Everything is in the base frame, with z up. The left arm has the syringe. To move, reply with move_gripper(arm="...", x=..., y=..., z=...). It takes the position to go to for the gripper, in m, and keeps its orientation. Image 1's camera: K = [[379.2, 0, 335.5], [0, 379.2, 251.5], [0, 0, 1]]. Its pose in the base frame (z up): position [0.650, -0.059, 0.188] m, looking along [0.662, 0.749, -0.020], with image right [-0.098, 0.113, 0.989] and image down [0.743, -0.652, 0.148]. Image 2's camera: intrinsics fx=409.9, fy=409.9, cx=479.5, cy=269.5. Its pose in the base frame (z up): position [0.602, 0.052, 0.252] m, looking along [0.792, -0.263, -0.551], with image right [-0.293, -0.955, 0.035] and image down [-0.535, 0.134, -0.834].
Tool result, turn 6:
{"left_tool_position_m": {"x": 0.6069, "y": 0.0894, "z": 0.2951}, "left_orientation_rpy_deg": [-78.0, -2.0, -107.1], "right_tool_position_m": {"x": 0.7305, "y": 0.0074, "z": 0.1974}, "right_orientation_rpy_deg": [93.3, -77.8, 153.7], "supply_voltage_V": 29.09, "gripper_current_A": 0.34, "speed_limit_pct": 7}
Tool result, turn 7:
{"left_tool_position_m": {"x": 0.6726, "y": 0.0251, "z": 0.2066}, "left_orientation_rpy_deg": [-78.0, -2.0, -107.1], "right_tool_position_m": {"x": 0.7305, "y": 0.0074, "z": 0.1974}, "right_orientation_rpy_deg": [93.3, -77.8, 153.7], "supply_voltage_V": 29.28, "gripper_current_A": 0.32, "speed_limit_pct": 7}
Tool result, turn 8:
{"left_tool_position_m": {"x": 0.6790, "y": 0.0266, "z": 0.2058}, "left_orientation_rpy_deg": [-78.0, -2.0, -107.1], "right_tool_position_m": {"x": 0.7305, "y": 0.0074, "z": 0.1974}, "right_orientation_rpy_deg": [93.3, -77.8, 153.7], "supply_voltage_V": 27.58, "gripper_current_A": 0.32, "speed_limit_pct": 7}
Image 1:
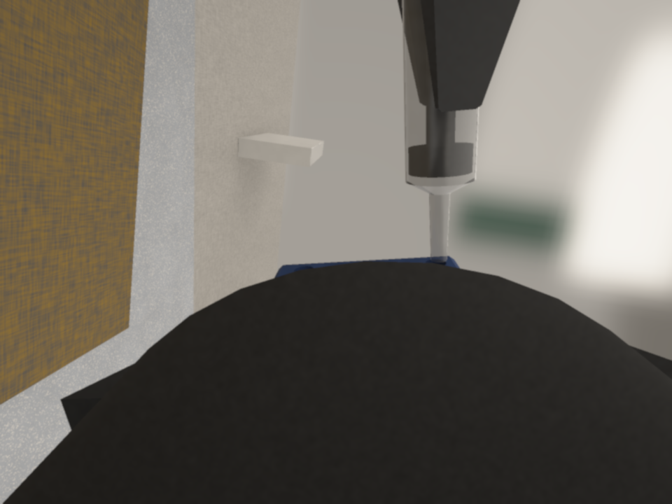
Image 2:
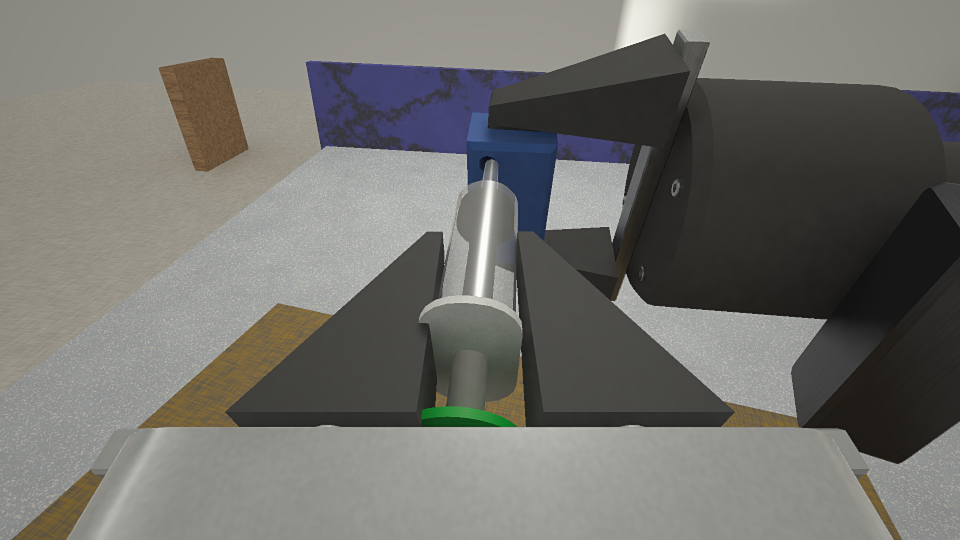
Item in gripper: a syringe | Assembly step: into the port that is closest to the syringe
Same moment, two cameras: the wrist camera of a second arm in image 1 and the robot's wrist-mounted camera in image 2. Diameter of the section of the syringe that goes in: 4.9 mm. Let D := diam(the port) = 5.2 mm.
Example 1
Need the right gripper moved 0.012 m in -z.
move_gripper(arm="right", x=0.7305, y=0.0074, z=0.1854)
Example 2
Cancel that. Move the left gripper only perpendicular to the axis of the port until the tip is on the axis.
move_gripper(arm="left", x=0.6796, y=0.0278, z=0.2053)
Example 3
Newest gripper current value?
0.32 A
